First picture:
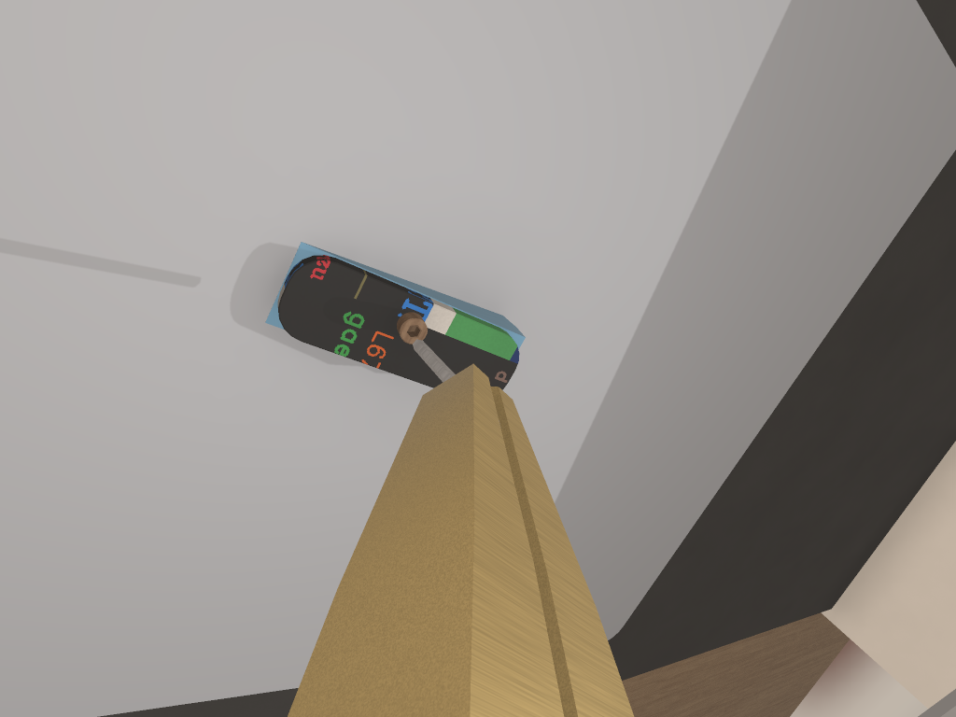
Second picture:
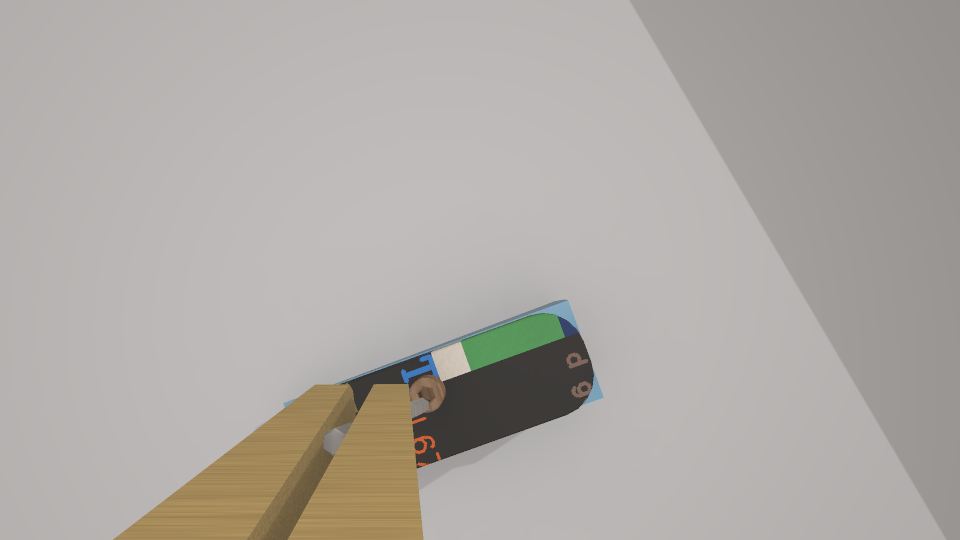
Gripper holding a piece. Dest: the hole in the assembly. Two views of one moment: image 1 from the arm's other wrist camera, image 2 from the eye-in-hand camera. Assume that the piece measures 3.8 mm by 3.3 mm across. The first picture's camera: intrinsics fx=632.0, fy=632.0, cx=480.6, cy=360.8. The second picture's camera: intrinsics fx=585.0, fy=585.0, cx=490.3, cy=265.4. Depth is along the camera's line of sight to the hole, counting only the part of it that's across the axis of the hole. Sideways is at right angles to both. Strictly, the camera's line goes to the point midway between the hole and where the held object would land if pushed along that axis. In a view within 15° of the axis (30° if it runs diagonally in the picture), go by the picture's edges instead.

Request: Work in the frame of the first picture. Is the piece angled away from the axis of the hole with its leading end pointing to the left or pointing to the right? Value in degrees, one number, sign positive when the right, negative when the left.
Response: -6
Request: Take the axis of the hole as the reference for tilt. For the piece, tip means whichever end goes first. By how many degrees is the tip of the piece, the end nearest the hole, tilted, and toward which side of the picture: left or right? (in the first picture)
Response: 6° to the left
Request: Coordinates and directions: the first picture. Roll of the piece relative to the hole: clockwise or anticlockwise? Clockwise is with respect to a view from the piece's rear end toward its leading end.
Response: Clockwise
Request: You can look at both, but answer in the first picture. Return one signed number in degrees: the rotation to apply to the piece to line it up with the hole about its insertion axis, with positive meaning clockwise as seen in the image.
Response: -19
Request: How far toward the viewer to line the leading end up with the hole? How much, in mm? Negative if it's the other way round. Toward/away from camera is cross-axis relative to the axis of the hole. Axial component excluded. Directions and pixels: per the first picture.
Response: 0.6
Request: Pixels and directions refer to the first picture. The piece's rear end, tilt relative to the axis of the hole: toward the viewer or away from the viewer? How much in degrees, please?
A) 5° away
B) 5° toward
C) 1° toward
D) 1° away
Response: B
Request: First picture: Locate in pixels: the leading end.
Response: (418, 344)
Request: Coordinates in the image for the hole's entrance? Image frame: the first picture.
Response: (413, 331)
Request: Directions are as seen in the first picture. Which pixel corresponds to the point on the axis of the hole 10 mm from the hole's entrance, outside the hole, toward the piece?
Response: (420, 344)
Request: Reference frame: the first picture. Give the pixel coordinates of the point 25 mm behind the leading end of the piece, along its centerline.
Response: (443, 371)
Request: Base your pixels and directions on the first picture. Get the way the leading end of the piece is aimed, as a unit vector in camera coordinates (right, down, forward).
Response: [-0.36, -0.32, 0.88]
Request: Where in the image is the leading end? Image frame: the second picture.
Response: (422, 405)
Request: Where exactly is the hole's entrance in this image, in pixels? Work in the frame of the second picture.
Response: (425, 395)
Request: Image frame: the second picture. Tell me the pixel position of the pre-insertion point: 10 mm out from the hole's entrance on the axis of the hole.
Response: (419, 403)
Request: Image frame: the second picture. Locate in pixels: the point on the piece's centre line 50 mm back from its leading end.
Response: (358, 431)
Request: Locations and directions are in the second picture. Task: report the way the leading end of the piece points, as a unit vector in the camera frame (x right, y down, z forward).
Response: [0.08, 0.15, 0.98]
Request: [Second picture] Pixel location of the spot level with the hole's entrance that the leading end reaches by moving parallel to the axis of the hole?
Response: (427, 399)
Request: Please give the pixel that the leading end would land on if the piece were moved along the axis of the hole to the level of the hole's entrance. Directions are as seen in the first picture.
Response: (412, 334)
